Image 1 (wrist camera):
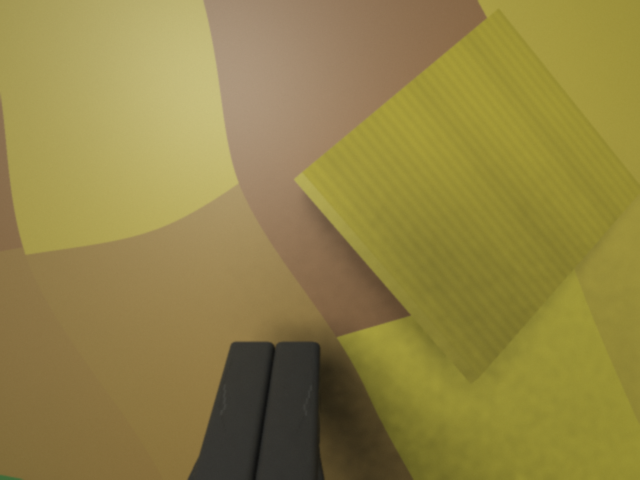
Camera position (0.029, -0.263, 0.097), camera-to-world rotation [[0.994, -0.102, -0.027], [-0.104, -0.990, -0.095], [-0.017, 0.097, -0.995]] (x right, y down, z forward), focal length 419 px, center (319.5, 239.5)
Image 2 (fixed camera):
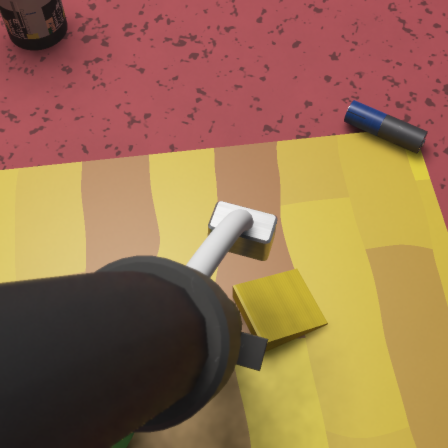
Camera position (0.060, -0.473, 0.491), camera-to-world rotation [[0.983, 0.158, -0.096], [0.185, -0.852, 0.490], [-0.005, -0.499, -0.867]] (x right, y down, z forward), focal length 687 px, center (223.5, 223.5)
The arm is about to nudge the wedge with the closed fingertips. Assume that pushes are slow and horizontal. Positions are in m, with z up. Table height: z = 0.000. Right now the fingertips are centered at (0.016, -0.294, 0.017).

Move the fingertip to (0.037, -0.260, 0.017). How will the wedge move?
It slides, and turns clockwise by about 30° (seen from above).
